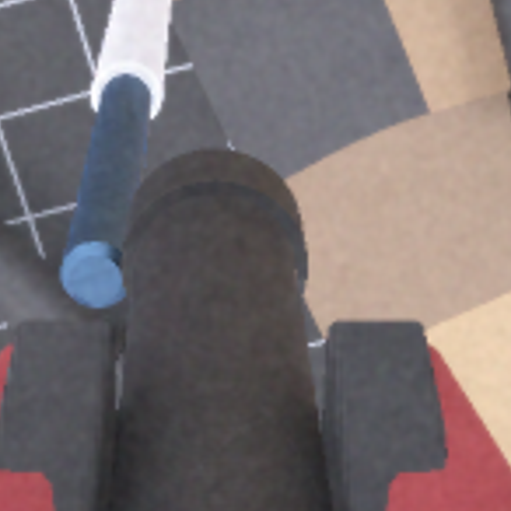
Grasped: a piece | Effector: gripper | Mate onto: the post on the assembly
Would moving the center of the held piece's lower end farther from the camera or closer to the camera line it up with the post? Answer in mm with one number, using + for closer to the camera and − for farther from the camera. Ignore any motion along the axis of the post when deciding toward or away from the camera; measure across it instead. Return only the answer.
-5.4

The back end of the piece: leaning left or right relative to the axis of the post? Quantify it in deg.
0°

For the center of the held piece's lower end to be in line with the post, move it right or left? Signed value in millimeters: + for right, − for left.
-9.9

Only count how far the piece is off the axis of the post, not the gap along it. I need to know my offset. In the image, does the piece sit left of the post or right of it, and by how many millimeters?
Right of it, 9.9 mm
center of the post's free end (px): (95, 279)
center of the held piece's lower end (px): (213, 231)
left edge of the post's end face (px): (69, 277)
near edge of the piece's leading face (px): (221, 147)
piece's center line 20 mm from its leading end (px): (216, 334)
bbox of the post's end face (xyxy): [69, 255, 121, 302]

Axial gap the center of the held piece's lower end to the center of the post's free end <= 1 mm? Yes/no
yes
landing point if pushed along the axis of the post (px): (213, 230)
